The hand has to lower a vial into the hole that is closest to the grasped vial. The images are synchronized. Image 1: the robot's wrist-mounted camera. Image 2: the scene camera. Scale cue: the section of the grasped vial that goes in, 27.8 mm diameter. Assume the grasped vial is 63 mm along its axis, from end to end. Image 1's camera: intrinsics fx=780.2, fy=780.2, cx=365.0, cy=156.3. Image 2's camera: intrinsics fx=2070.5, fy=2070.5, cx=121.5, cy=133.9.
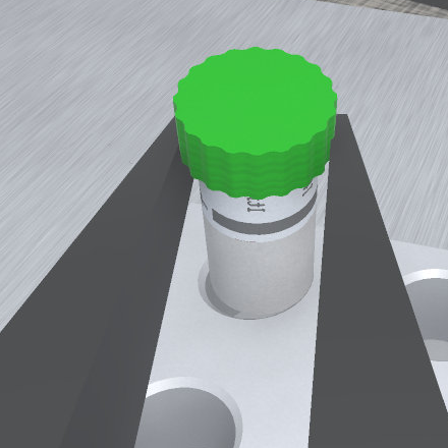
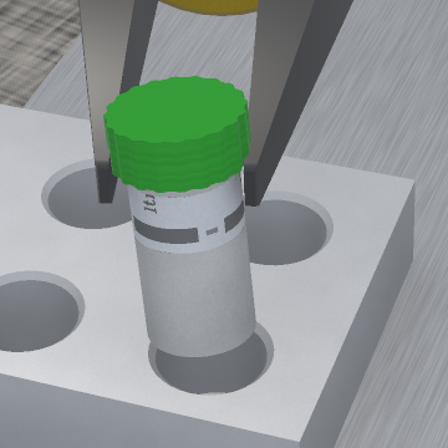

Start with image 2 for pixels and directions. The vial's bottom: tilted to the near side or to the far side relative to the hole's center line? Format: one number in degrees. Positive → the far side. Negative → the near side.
-9
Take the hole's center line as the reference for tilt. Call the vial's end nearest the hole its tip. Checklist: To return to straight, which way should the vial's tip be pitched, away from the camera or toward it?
The tip should be pitched 9° away from the camera.
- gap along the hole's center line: 4 mm
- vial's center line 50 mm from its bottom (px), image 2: (181, 157)
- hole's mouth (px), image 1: (256, 275)
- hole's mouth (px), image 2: (210, 351)
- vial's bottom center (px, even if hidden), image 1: (262, 273)
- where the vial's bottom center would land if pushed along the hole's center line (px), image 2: (202, 341)
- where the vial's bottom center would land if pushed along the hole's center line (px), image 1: (263, 284)
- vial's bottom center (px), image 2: (201, 329)
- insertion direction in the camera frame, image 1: [0.00, 0.80, 0.60]
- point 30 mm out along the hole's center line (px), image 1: (246, 192)
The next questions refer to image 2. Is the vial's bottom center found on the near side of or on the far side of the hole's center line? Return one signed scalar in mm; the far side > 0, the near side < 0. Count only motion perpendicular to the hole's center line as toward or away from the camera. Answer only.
4
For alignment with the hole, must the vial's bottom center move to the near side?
yes
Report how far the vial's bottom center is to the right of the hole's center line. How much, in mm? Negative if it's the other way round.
-2
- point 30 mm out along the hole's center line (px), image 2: (206, 260)
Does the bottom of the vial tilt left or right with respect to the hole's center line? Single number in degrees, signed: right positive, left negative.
3
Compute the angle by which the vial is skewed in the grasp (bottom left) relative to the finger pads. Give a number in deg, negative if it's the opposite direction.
-4
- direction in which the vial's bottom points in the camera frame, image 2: [0.12, 0.88, 0.46]
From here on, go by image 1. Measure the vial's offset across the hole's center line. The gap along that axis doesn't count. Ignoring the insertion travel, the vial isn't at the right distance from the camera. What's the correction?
Move it farther from the camera.
